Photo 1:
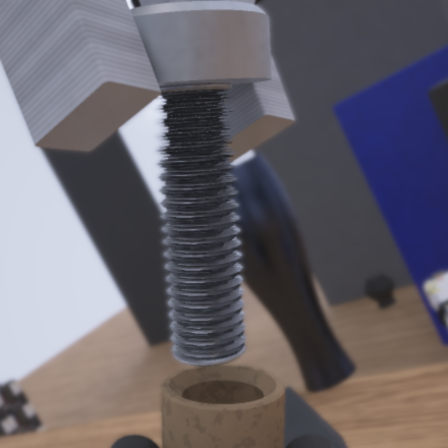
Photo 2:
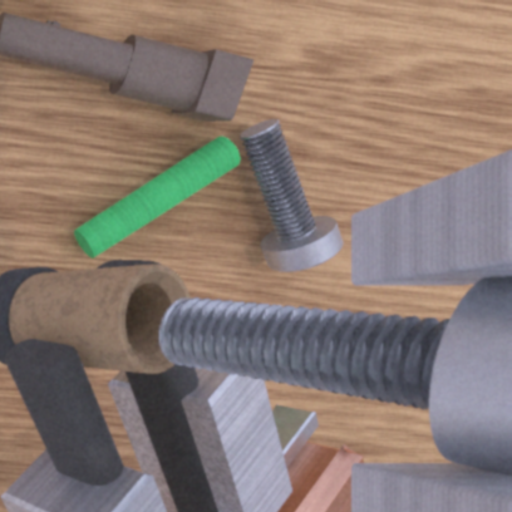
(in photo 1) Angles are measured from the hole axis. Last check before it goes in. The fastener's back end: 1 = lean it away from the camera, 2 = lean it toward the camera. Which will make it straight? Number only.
1

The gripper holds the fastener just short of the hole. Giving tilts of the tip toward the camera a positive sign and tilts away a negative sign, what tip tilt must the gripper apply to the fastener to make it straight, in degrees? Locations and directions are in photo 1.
+4.3°

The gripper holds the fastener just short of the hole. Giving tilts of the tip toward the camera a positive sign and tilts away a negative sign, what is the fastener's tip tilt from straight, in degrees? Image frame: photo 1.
-4.3°

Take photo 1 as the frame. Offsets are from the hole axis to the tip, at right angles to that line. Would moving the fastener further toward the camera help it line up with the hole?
No

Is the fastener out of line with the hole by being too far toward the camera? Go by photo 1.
Yes

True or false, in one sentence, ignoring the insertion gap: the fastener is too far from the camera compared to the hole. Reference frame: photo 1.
False, it is not too far from the camera.

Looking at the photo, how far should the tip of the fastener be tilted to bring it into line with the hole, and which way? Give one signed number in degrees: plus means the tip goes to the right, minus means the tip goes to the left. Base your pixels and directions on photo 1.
-3.6°

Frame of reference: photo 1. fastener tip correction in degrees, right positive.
-3.6

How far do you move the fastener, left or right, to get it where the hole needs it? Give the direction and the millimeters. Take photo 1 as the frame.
2 mm right
